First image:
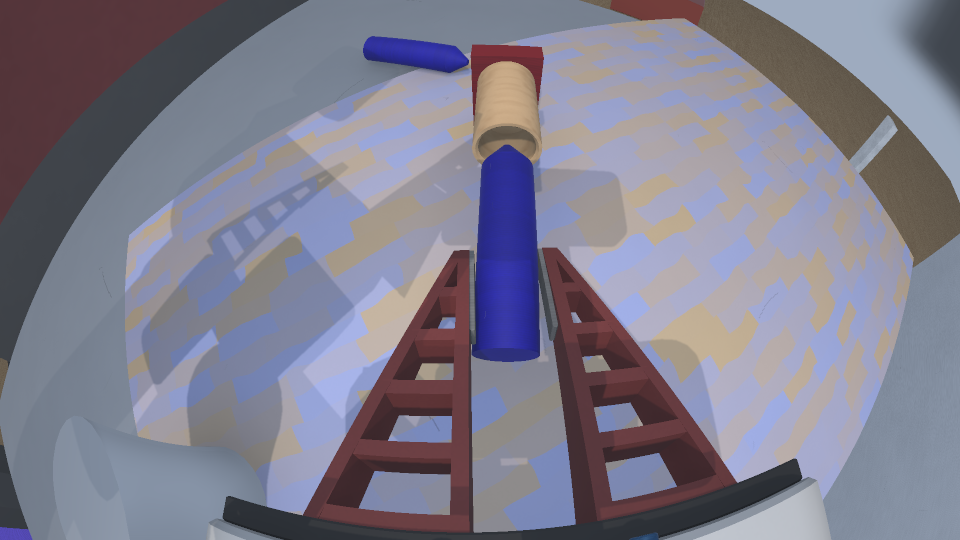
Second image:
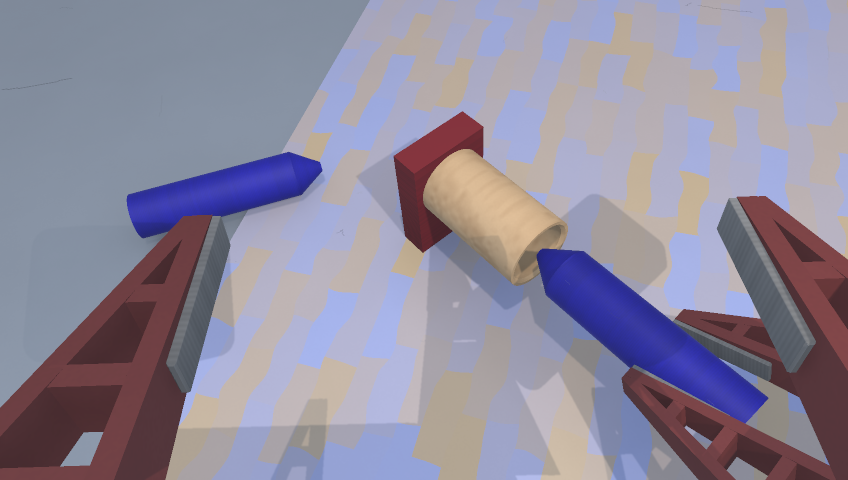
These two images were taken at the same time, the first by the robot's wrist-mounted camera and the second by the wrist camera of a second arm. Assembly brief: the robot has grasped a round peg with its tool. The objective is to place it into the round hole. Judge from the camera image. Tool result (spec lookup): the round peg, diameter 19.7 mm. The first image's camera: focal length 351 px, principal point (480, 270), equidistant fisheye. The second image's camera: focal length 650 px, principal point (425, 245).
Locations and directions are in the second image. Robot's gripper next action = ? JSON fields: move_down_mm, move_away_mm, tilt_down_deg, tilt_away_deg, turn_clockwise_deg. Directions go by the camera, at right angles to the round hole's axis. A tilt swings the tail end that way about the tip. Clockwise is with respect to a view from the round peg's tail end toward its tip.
{"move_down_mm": 0.5, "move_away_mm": 1.0, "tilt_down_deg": 0, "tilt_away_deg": 0, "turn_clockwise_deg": 0}
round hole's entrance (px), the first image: (507, 149)
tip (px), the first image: (507, 147)
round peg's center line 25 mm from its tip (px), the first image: (507, 196)
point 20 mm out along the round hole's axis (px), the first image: (507, 187)
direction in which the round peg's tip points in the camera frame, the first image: [0.04, -0.90, 0.43]
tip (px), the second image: (540, 252)
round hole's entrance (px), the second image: (539, 254)
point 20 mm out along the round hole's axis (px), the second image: (583, 290)
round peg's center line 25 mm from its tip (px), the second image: (595, 298)
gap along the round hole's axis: 0.1 mm
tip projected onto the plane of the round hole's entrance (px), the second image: (540, 252)
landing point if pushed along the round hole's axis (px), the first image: (507, 147)
